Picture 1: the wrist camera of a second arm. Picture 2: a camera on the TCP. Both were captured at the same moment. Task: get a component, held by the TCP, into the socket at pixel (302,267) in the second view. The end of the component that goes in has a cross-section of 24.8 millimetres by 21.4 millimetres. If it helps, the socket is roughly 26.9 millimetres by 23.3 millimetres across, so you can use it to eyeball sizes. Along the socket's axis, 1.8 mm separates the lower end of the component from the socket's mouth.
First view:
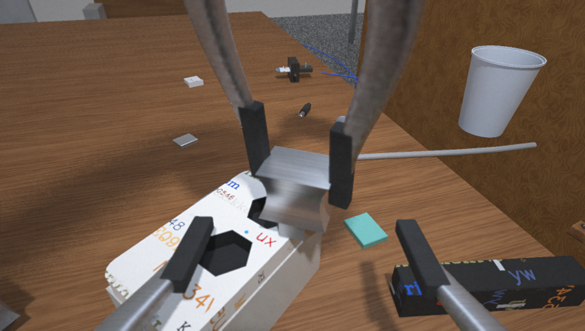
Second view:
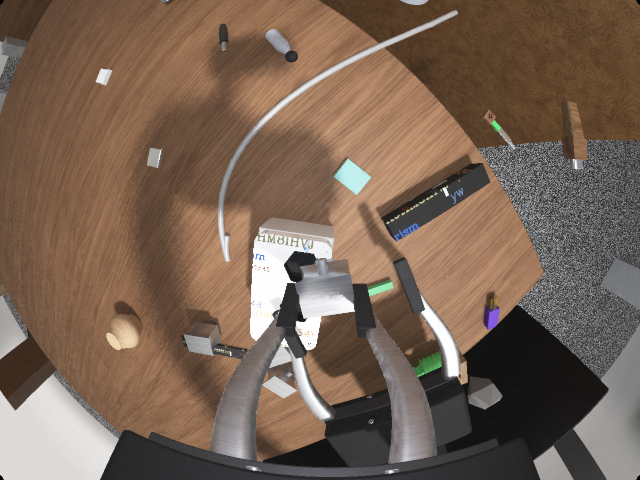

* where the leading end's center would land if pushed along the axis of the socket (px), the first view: (298, 225)
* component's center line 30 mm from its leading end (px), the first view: (299, 174)
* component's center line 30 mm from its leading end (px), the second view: (326, 293)
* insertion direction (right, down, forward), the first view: [-0.01, 0.82, 0.57]

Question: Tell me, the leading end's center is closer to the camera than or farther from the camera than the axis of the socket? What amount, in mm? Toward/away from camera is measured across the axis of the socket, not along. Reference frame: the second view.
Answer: farther, 1 mm

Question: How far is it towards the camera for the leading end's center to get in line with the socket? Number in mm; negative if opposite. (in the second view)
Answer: 1
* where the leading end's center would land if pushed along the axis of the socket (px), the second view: (326, 272)
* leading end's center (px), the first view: (298, 223)
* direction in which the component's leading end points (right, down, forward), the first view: [-0.01, 0.82, 0.57]
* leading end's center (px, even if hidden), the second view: (326, 273)
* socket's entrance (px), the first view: (271, 210)
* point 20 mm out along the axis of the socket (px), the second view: (298, 279)

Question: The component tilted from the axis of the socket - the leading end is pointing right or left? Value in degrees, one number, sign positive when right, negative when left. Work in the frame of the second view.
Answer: 0.2

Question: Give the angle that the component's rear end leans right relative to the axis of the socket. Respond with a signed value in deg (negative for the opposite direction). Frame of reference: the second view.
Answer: -0.2
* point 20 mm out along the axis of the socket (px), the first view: (270, 180)

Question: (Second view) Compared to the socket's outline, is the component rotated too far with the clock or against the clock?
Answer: against

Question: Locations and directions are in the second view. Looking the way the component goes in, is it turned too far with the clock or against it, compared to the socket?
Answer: Against it

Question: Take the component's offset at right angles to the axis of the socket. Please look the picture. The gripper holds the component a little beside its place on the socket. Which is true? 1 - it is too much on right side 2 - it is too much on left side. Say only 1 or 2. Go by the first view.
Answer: 1

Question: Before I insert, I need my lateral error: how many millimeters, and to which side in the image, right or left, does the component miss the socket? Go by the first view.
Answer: 13 mm, right
